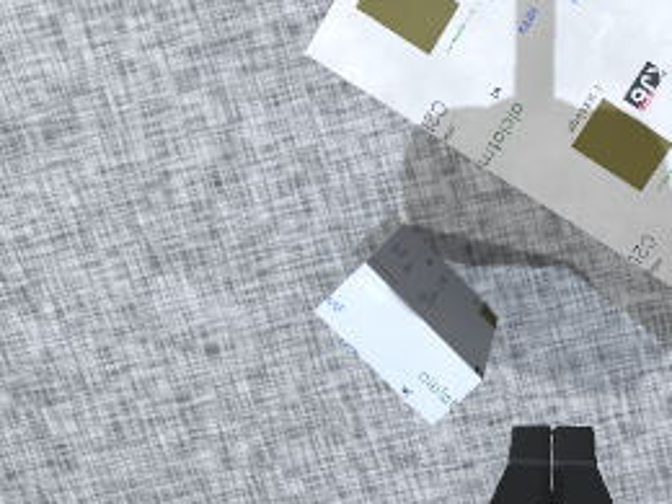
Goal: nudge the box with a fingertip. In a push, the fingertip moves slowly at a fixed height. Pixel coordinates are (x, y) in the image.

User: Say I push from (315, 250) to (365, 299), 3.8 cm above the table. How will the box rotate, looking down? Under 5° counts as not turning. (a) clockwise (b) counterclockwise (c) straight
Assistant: b
